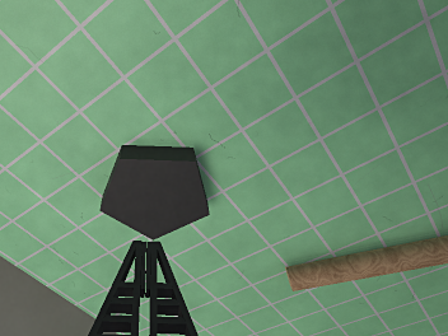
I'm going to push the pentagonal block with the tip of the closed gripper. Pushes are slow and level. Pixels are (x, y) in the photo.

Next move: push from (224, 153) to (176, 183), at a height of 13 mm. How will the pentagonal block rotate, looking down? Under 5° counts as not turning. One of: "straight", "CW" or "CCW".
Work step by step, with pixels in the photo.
In the photo, it goes mostly left.
The center of mass is at (155, 191).
The push's line passes through the center of mass.
Pushing left, through the center of mass, slides it with almost no turn.
Answer: straight
